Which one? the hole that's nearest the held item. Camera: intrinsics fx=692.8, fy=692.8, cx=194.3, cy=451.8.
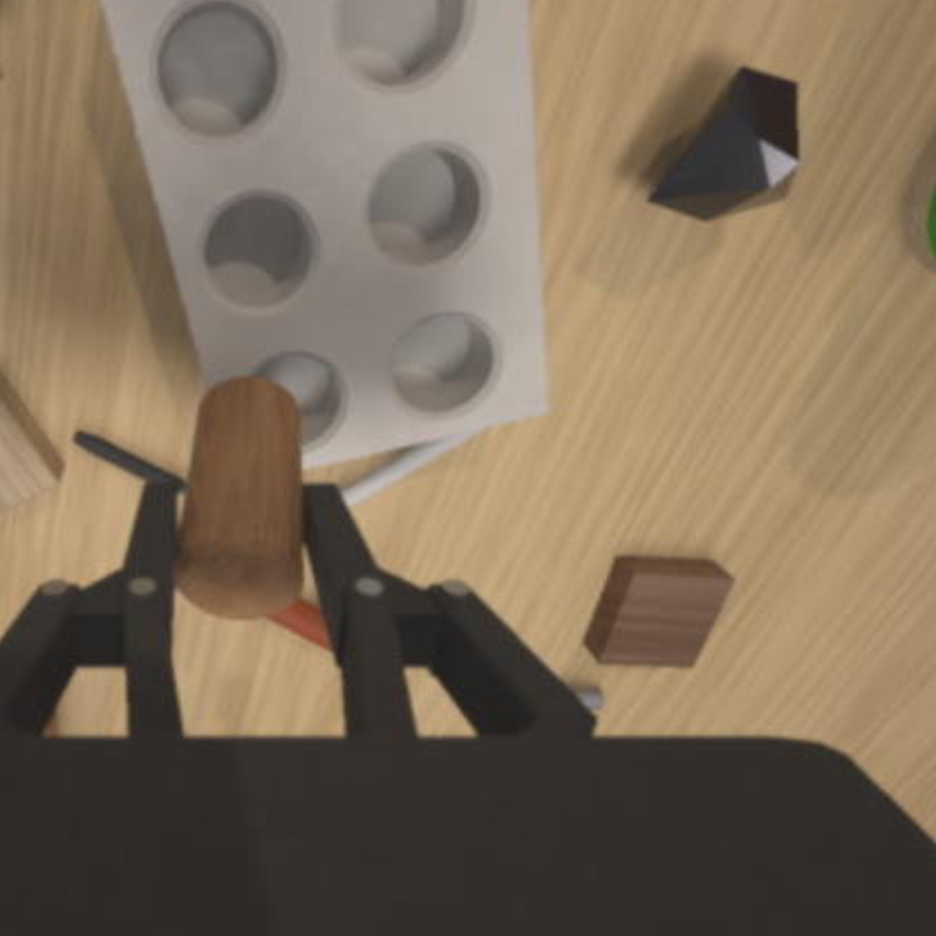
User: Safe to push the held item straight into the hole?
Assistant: Not yet. Tilt the held item's back end 10 degrees right and 14 degrees to the near side, pivoting on its tip. Move the held item 12.1 mm right and 5.2 mm to the far side. Then push it straight in.
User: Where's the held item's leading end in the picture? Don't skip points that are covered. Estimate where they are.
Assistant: [249, 413]
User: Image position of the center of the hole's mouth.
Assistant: [291, 405]
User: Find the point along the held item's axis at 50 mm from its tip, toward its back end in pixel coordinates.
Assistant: [239, 555]
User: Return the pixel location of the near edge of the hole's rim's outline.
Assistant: [280, 360]
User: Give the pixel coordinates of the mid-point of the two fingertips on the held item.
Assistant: [239, 505]
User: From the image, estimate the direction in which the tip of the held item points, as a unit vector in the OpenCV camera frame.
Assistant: [0.10, -0.67, 0.73]
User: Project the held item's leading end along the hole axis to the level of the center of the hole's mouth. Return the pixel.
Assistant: [246, 400]
